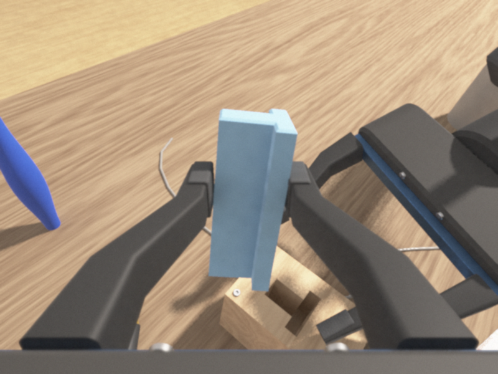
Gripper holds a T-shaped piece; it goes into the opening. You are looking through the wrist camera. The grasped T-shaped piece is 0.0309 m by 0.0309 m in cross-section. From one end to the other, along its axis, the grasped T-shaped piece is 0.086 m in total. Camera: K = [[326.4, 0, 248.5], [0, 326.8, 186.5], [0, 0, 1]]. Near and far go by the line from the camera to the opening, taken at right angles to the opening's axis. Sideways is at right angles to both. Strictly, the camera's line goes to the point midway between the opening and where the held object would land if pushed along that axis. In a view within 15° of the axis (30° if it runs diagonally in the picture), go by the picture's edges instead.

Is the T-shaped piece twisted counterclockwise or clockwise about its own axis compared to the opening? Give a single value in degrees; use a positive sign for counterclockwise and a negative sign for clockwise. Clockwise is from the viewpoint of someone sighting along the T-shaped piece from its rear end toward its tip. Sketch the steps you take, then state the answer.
Across its tip, its midline runs from x=211, y=268 to x=263, y=271
Matched to the opening, that would run from x=217, y=258 to x=259, y=282
So it's rolled about 37° counterclockwise
Answer: 37
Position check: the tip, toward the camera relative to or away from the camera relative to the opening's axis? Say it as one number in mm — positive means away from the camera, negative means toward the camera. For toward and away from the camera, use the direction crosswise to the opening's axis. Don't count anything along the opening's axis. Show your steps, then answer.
Tip at x=237, y=269, opening at x=289, y=301
Gap along the axis ≈ 45.4 mm
Pushed straight in, it lands at x=230, y=299
Its miss has a component of 25.2 px toward the camera
Scale that way ≈ 1.47 px/mm
Offset = 25.2 / 1.47 = 17.1 mm
Answer: -17.1
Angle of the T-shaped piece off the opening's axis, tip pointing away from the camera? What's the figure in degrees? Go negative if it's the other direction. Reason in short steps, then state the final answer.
Tip at x=237, y=269
50 mm back along its center line: x=247, y=190
If it were straight, that would be at x=249, y=219
The difference has a component of 31.0 px away from the camera
At about 1.81 px/mm, that's 31.0 / 1.81 = 17.1 mm
Its rear end leans asin(17.1 / 50) = 20° that way, so its tip points toward the camera
Answer: -20
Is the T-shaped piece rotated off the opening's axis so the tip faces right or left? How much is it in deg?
Right, 10°
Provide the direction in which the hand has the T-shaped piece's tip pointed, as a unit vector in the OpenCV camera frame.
[-0.11, 0.88, 0.47]
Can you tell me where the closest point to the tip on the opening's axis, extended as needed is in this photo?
x=307, y=272
